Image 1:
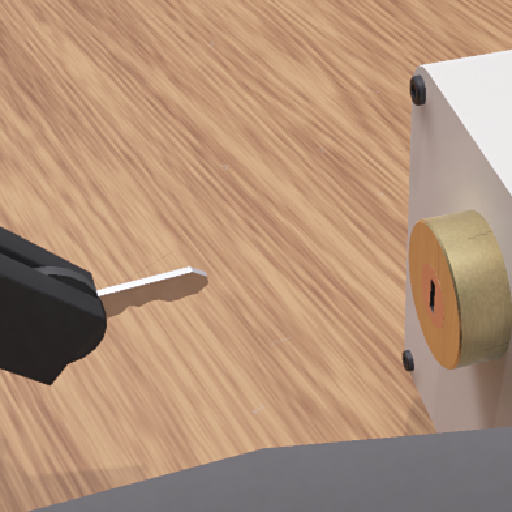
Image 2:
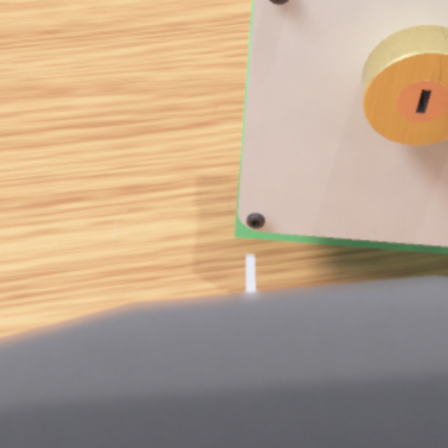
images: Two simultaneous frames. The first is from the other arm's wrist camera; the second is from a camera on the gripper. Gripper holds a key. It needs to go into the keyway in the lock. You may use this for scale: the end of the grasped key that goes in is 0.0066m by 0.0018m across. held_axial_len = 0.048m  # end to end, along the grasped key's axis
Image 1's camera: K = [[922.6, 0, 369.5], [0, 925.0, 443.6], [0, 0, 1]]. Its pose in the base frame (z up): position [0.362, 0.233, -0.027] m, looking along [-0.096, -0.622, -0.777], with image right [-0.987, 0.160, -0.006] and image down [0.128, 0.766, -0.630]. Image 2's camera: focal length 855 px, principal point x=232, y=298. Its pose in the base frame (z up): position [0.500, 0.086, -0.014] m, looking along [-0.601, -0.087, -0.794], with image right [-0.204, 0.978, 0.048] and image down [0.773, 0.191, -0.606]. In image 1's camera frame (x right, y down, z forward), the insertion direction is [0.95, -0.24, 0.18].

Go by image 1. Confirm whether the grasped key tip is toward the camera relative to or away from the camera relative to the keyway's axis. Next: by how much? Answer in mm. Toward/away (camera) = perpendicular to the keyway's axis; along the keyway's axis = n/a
40.2 mm away
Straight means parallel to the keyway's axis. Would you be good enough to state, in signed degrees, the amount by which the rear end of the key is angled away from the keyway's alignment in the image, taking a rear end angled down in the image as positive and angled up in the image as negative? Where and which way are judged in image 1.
+3°
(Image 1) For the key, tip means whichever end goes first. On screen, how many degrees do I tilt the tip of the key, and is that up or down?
3°, down
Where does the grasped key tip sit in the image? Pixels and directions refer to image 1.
x=207, y=277
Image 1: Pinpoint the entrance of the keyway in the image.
x=432, y=296
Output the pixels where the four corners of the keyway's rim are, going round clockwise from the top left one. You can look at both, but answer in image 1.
x=431, y=277, x=435, y=286, x=433, y=314, x=429, y=306
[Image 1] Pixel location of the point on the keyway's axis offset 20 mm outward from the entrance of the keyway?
x=331, y=318
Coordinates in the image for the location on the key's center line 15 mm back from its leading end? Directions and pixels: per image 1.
x=140, y=295
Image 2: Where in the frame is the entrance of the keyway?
x=423, y=101
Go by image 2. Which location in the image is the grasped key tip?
x=250, y=256
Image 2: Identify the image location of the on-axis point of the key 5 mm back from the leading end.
x=250, y=273
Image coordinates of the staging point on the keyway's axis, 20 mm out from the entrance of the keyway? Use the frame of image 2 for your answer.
x=430, y=159
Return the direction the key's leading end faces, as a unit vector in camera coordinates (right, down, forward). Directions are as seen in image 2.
[0.00, -0.80, 0.60]
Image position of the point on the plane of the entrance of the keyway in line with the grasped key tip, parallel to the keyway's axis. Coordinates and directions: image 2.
x=257, y=142
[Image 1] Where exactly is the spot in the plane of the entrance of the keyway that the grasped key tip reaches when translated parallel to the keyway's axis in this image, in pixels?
x=371, y=243
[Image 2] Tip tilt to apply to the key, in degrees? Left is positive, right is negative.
-3°
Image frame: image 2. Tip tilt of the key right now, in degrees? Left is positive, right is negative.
+3°
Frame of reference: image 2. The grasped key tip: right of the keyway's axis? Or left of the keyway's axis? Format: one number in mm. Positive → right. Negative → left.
-41.0
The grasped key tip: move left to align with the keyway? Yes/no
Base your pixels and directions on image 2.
no
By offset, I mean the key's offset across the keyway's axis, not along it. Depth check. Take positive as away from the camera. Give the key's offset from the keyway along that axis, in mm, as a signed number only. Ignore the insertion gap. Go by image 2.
+10.6
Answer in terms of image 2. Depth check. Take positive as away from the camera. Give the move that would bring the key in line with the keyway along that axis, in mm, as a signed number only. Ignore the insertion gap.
-10.6
